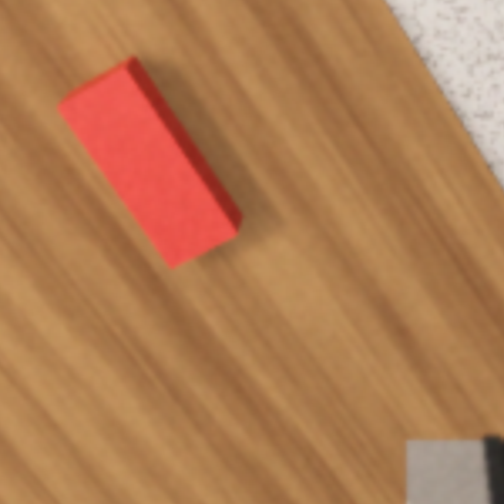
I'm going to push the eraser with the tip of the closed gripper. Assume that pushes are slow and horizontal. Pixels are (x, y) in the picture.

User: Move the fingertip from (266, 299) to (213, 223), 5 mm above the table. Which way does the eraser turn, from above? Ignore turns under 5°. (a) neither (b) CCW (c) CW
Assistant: a
